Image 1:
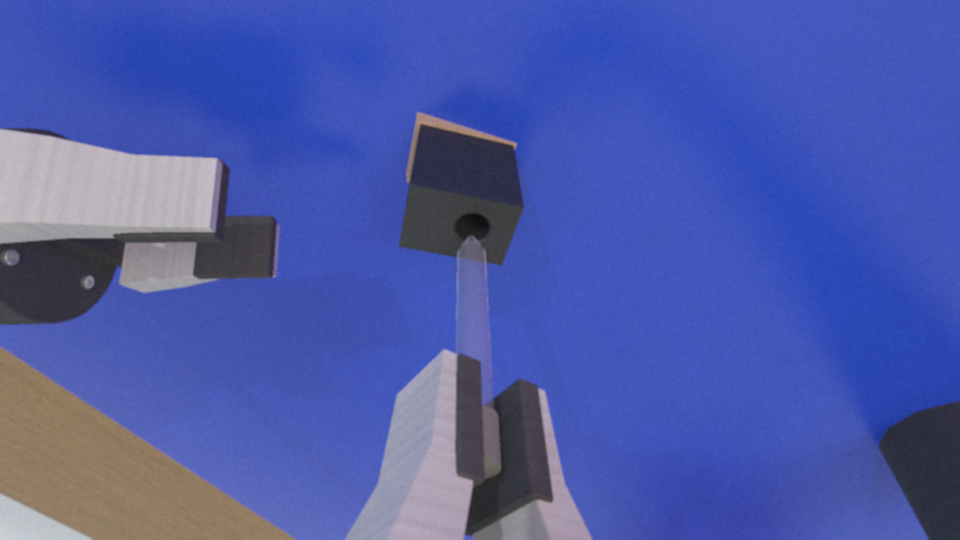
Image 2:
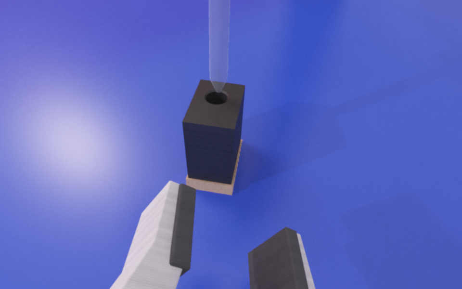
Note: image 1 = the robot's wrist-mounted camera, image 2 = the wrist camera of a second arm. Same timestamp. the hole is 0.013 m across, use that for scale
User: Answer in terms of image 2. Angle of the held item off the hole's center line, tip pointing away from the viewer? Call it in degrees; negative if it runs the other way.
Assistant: -0.1
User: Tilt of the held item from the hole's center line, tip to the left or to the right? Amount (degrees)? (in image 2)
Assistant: 0.2° left
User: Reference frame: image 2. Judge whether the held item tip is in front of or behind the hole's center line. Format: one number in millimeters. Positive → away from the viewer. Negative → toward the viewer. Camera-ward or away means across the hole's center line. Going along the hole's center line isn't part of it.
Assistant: -0.5
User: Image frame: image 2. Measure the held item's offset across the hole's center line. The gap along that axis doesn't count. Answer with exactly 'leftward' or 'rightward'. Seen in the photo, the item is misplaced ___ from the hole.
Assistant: rightward
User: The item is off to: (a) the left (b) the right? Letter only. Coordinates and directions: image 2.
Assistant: b
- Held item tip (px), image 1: (471, 238)
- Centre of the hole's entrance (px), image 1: (472, 229)
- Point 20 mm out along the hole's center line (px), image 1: (473, 264)
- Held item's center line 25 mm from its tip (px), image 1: (472, 285)
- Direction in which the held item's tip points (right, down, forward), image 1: [-0.03, -0.67, 0.74]
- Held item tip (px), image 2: (218, 91)
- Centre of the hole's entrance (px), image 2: (216, 96)
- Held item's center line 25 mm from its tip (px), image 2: (218, 51)
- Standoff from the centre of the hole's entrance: 4.2 mm
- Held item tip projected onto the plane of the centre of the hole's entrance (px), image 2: (218, 97)
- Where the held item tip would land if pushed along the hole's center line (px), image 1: (471, 231)
